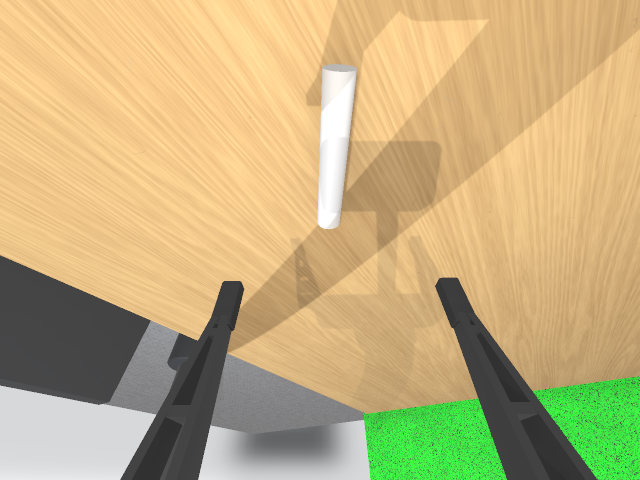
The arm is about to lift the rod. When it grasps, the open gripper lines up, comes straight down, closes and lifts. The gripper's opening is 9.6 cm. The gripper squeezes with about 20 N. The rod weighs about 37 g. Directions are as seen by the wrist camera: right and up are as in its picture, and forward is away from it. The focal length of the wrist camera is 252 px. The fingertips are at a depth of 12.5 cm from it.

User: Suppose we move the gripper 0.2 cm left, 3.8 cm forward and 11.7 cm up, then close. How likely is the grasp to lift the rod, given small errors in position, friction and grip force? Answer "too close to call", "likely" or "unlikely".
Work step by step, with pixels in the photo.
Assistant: Open fingertips: [258, 94] and [406, 90]
Their height above the table: 0.8 cm
Way in: clear.
The fingers overlap it by 1.3 cm from their tips.
Width at the pads: 2.0 cm
Once gripped, the pads press on it head-on.
Weight: about 37 g
Center of mass: [332, 161], 4.7 cm horizontally from the middle of where it's gripped
The pads can hold that.
Answer: likely

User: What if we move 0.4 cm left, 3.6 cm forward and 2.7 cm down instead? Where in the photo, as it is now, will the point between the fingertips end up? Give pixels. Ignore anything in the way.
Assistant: [328, 316]

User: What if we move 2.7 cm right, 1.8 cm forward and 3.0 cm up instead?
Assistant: [384, 225]
